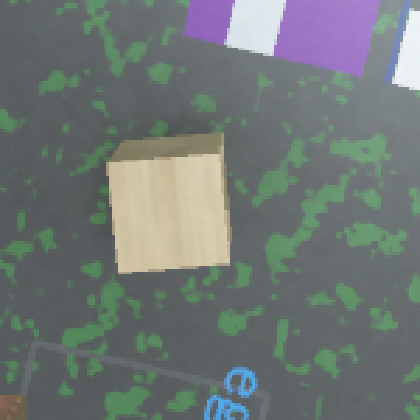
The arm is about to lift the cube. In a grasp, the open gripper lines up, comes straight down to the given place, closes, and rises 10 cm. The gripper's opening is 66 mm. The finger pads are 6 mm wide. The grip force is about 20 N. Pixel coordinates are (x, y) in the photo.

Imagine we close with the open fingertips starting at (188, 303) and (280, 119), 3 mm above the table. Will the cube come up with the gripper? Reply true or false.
false
